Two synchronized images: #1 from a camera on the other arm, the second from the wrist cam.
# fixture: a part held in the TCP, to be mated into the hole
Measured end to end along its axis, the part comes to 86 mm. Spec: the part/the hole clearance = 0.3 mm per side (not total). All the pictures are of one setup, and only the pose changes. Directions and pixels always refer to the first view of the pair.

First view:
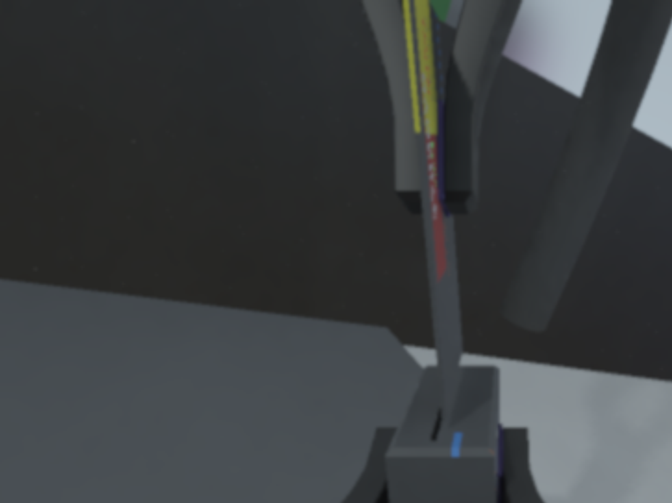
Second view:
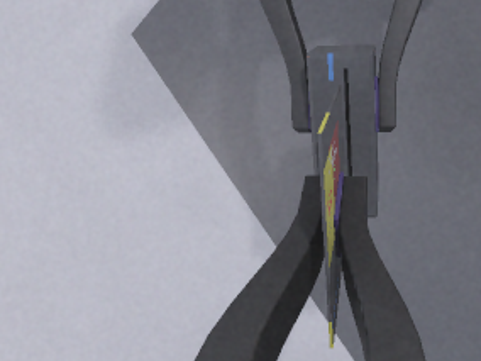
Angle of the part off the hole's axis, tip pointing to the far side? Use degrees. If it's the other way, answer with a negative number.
1

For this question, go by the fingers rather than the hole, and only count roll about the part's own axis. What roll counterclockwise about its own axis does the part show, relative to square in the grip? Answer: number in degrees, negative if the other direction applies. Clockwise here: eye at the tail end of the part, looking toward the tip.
1

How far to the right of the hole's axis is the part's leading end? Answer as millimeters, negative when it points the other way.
2.7

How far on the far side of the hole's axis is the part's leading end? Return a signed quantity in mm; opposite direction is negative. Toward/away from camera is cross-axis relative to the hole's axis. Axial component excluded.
4.8
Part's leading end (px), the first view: (454, 382)
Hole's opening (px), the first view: (444, 398)
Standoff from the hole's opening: 3.0 mm

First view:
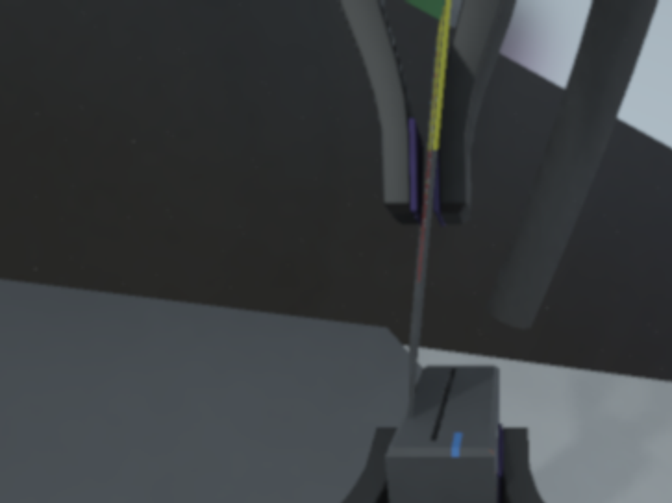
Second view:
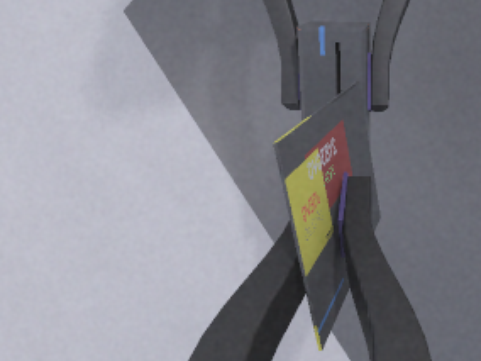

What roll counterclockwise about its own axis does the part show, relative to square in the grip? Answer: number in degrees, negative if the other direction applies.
9

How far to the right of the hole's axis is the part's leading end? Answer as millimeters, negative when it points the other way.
-9.2

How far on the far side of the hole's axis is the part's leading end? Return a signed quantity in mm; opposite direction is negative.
13.9
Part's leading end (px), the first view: (410, 382)
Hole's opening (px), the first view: (444, 398)
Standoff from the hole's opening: 0.5 mm
